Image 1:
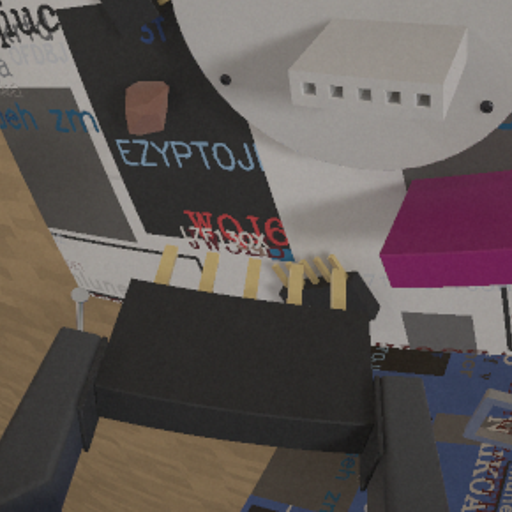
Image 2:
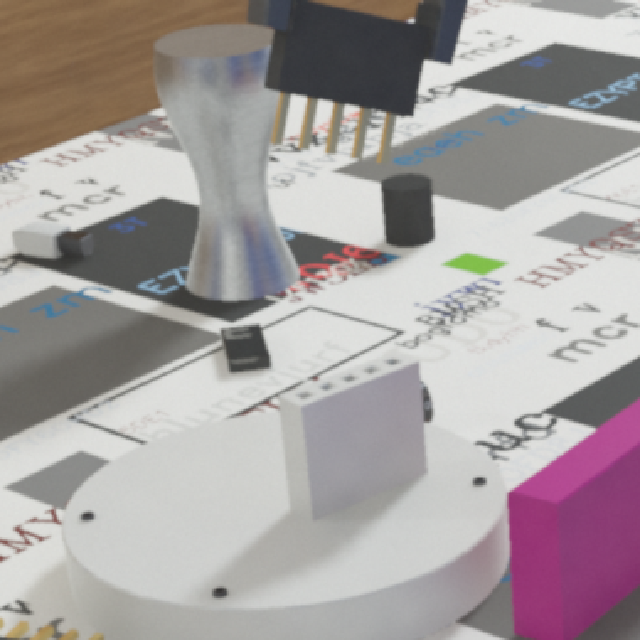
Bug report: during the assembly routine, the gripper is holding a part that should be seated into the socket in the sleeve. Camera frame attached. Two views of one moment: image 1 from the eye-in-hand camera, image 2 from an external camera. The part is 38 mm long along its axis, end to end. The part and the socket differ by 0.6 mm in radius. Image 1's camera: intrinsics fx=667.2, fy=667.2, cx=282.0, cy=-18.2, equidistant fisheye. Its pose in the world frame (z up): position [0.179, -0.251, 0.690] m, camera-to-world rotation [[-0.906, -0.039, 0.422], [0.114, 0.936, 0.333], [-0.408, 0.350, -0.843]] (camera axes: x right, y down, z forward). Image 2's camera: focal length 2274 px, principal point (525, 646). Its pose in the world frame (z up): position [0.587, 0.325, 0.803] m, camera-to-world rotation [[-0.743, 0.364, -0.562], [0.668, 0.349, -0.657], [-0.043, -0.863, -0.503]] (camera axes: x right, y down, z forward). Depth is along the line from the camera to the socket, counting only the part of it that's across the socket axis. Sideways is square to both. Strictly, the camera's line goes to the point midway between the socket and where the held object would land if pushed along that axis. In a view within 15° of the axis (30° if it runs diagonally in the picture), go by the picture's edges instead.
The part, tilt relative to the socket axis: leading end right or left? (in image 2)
Left
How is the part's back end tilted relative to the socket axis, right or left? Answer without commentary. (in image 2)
Right
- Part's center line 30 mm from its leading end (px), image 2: (350, 41)
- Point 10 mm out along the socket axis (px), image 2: (346, 345)
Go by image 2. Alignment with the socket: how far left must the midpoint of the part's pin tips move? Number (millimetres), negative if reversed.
0.1
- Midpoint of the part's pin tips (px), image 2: (330, 154)
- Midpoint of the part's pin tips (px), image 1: (254, 263)
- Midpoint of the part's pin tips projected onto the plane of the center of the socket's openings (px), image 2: (350, 378)
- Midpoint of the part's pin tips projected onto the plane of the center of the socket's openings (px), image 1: (363, 96)
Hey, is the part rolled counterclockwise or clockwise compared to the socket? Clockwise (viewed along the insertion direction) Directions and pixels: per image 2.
Clockwise
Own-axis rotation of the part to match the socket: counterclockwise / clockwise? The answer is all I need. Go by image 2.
Counterclockwise
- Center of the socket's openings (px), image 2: (349, 377)
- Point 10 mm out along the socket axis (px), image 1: (351, 114)
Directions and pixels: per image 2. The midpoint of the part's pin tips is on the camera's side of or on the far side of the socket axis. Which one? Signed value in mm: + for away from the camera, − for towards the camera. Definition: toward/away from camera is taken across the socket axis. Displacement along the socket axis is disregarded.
-0.2
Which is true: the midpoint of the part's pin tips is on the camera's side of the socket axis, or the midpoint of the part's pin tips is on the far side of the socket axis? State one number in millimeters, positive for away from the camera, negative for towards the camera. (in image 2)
-0.2
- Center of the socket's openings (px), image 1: (364, 95)
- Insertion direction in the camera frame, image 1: [0.41, -0.35, 0.84]
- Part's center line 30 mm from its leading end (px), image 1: (236, 385)
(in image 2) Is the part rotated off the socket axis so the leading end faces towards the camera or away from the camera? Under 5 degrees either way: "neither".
Towards
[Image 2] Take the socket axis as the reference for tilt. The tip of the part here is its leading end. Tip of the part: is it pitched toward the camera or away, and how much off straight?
Toward, 14°
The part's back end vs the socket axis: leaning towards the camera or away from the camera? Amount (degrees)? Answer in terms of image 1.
Towards, 13 degrees
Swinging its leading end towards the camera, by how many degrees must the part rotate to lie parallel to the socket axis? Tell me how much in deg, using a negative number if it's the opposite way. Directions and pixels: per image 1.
13
